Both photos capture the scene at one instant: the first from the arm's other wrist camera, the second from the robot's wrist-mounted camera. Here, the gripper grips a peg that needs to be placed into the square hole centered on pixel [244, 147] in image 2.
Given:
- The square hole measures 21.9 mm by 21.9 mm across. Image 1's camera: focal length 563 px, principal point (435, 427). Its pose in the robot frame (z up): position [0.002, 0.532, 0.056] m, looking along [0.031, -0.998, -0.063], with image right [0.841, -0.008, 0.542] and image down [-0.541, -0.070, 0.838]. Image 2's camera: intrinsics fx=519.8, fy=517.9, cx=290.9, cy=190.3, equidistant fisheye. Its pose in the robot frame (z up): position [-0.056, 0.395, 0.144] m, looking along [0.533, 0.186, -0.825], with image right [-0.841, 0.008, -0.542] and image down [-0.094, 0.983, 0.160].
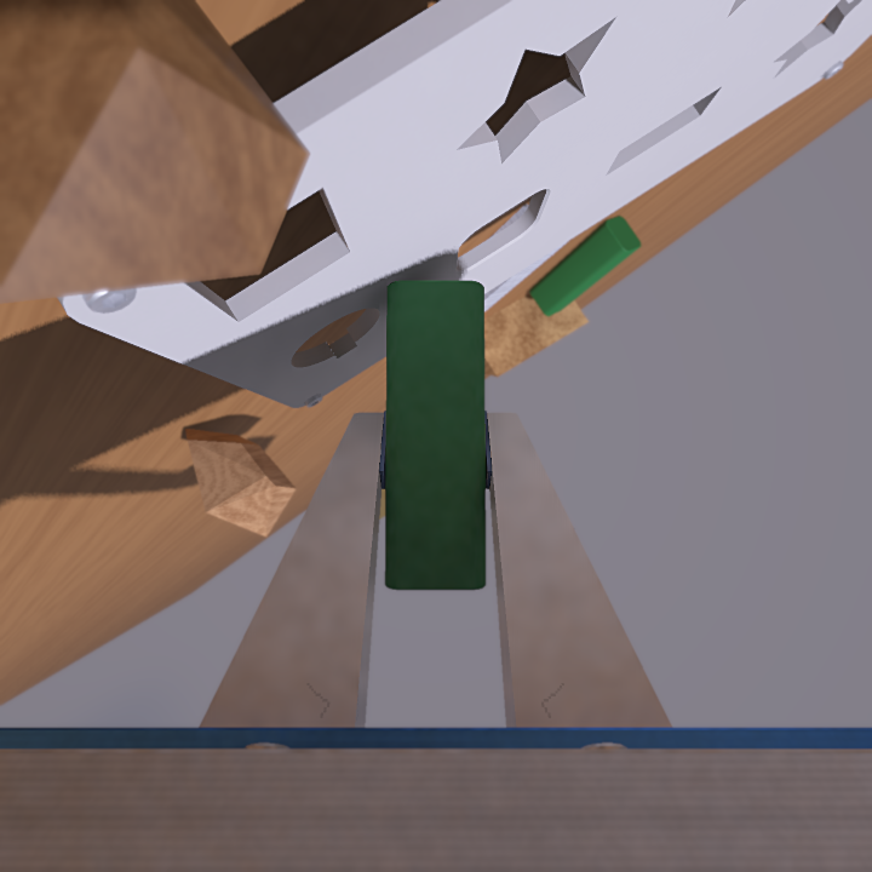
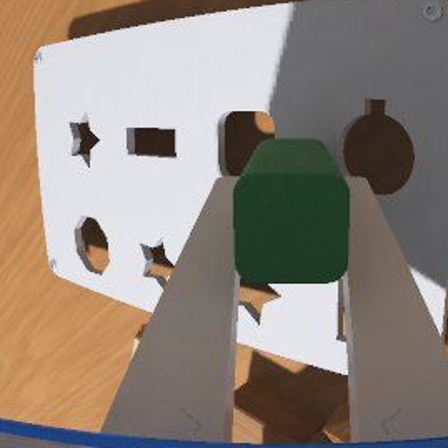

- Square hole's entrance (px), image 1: (500, 234)
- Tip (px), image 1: (435, 295)
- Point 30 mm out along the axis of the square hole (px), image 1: (577, 348)
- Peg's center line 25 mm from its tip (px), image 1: (435, 415)
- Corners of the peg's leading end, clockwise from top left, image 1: (387, 280), (483, 280), (476, 307), (394, 307)
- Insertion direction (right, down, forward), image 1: [-0.54, -0.84, 0.06]
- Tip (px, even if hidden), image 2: (291, 173)
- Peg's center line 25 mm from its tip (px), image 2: (291, 191)
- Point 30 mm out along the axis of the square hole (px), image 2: (172, 158)
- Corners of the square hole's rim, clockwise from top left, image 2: (215, 111), (273, 111), (274, 185), (217, 179)
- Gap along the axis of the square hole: 5 mm
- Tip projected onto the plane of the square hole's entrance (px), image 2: (301, 170)
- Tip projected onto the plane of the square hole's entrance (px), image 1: (422, 274)

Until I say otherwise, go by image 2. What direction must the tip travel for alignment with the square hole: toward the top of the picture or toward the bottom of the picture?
Up

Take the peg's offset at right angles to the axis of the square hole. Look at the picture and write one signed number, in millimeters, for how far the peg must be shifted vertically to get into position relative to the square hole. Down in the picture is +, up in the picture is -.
-10 mm

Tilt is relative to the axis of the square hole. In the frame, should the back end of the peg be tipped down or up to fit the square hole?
up

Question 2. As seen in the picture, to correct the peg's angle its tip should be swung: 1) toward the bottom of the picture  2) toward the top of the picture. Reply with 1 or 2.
1

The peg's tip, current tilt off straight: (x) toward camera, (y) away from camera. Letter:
y

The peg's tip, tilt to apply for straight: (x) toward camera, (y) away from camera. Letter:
x

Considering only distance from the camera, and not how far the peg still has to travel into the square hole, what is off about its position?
It is too close to the camera

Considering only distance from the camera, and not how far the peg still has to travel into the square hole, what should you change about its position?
Move it farther from the camera

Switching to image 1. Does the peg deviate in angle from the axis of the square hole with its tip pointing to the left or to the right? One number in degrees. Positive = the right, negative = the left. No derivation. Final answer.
32

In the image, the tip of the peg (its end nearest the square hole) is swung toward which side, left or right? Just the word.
right
